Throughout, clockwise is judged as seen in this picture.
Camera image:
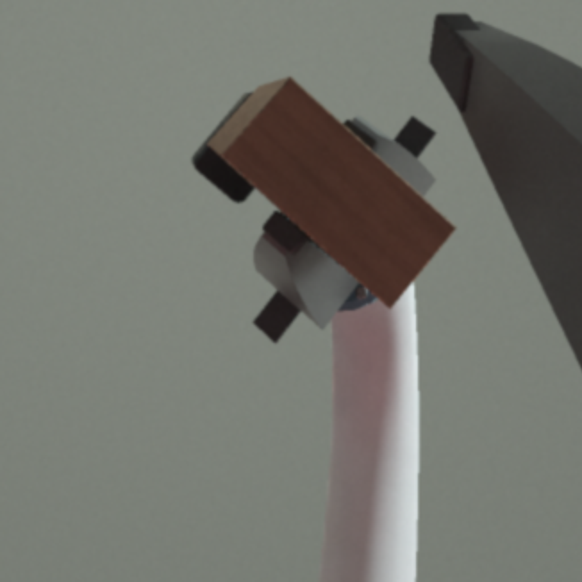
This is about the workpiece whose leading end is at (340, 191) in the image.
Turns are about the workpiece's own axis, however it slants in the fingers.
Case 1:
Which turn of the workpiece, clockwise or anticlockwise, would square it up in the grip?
anticlockwise

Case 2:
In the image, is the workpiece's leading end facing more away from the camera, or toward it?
toward
